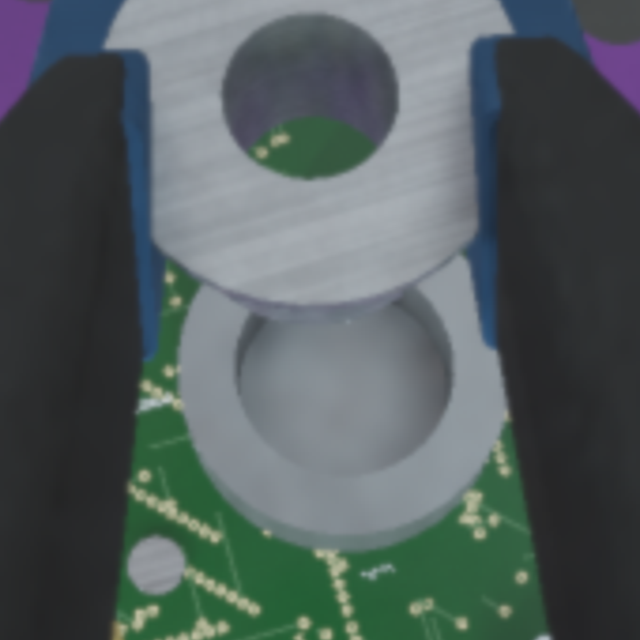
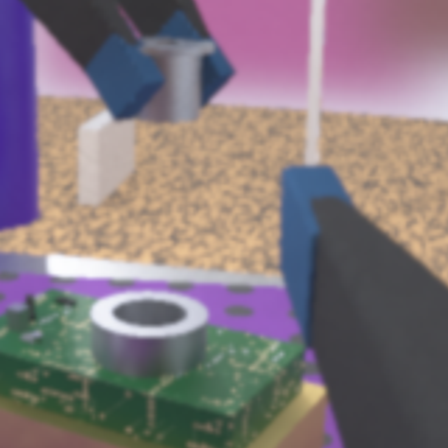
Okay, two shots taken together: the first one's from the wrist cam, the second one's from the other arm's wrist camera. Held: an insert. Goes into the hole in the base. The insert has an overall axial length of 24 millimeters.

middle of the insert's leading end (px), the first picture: [313, 190]
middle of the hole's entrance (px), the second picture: [149, 312]
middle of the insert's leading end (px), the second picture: [161, 115]
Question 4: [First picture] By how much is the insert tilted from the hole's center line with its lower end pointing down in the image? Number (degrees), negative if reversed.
0
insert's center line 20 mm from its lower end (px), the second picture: [163, 54]
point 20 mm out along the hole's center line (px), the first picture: [346, 326]
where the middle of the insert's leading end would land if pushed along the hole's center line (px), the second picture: [158, 310]
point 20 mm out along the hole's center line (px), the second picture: [150, 257]
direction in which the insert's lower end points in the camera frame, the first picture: [0.05, 0.33, 0.94]
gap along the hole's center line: 68 mm
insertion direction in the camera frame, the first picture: [0.04, 0.33, 0.94]
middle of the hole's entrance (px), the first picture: [344, 366]
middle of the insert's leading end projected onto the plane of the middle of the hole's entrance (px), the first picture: [313, 362]
